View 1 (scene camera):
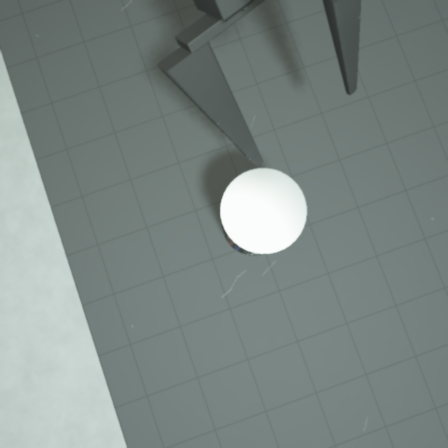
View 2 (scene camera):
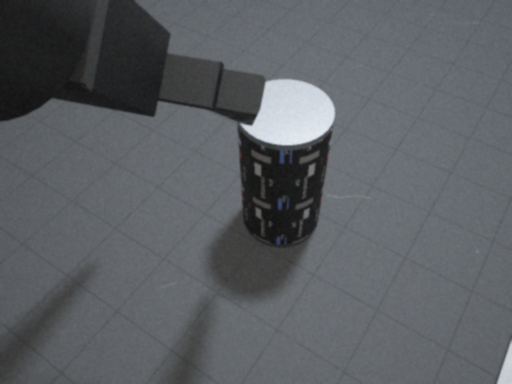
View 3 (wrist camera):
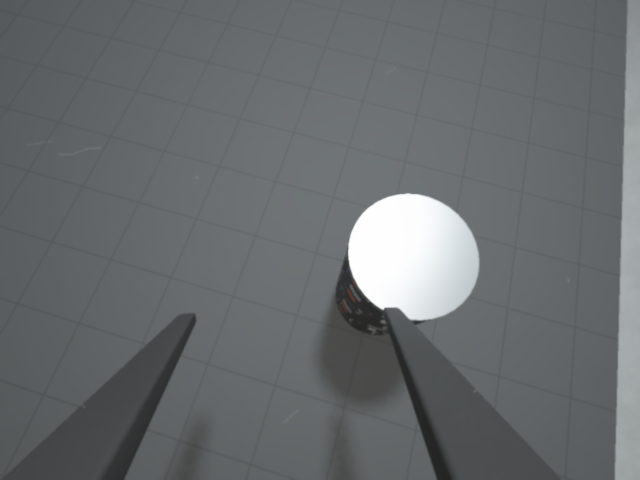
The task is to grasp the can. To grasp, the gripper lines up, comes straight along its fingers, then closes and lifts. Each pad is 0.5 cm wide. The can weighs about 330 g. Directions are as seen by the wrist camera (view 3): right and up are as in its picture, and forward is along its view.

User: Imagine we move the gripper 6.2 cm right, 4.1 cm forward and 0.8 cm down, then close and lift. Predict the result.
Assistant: It slips out as the fingers close.
